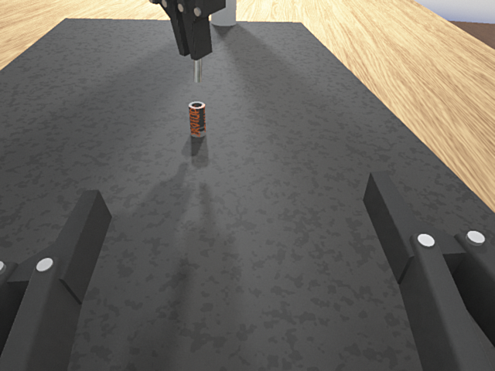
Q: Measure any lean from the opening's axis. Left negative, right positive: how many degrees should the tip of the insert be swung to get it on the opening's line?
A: 4°

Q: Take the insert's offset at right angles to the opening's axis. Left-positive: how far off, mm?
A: -1.4 mm

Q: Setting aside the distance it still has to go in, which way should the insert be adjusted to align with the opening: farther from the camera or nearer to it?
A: Nearer

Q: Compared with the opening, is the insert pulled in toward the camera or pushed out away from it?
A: Pushed out
